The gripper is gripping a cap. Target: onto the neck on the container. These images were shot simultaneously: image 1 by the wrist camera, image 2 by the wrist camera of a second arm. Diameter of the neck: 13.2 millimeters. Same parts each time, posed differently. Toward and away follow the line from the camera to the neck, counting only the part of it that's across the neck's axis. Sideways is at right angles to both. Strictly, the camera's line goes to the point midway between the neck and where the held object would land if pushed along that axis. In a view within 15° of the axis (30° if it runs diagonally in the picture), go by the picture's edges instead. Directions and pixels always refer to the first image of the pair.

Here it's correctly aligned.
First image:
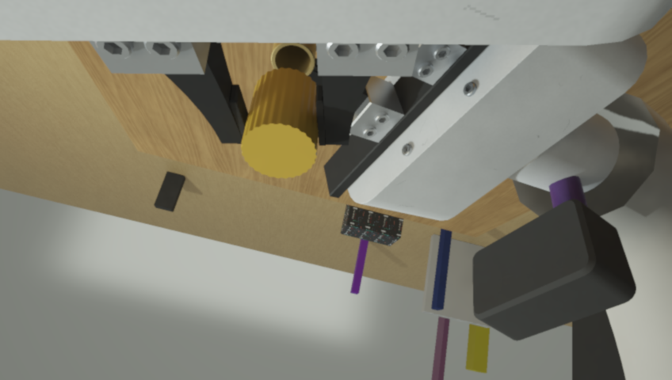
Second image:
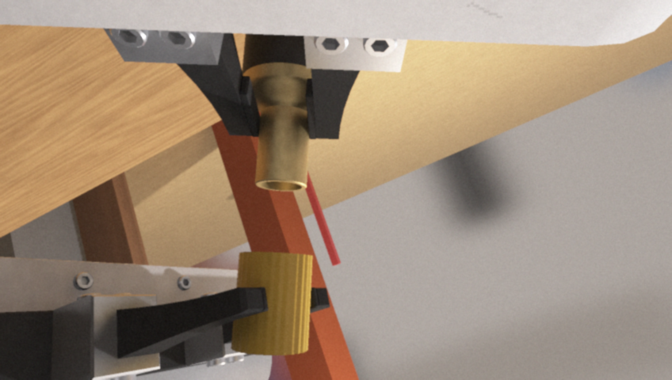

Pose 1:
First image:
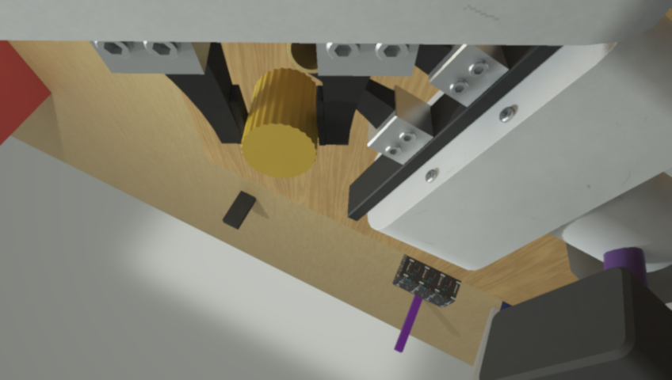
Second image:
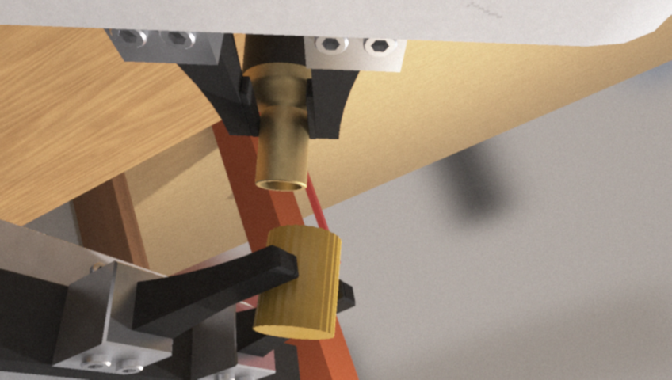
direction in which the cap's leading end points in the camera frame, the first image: [0.02, -0.75, 0.66]

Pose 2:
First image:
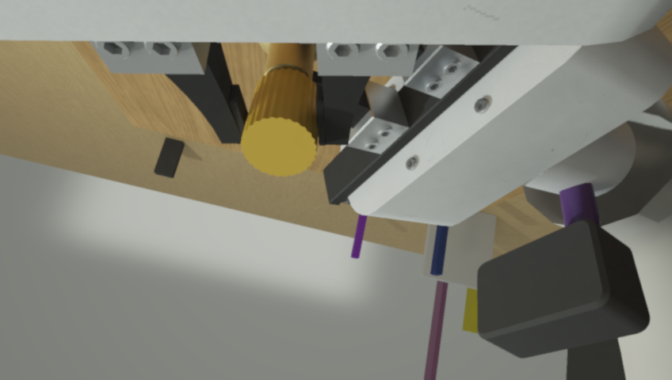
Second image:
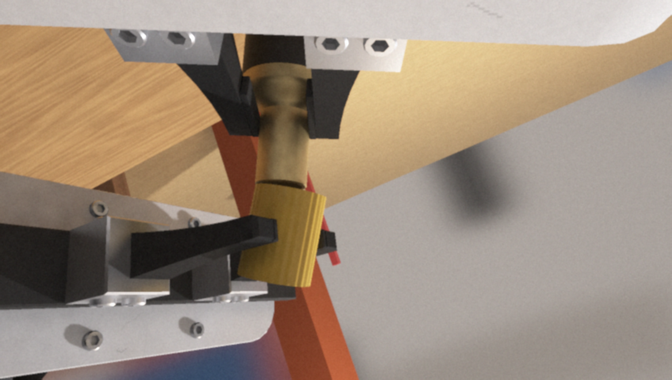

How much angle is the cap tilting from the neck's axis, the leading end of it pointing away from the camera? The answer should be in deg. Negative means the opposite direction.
9
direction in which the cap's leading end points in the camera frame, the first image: [0.01, -0.70, 0.71]

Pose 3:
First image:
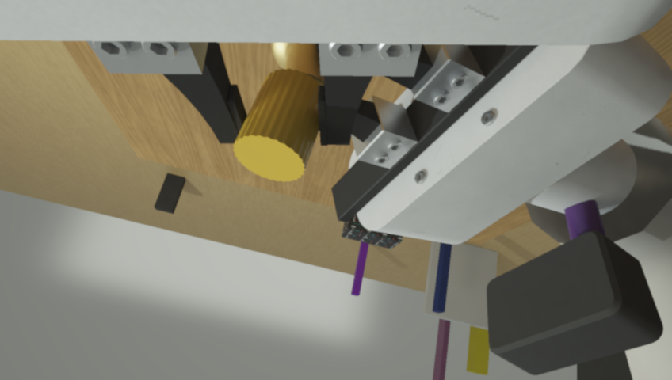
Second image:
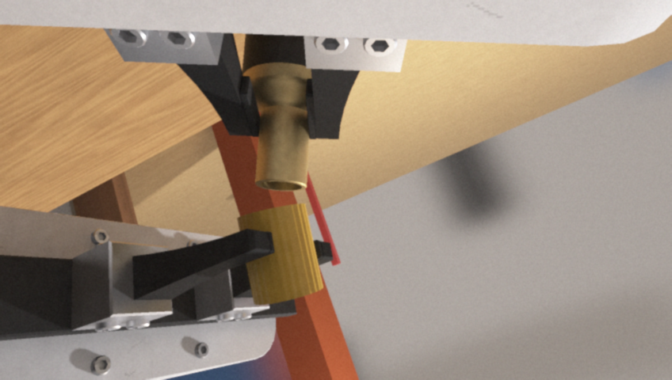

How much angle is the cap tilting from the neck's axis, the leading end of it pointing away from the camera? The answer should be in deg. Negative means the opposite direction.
-11
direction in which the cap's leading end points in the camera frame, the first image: [0.24, -0.82, 0.51]
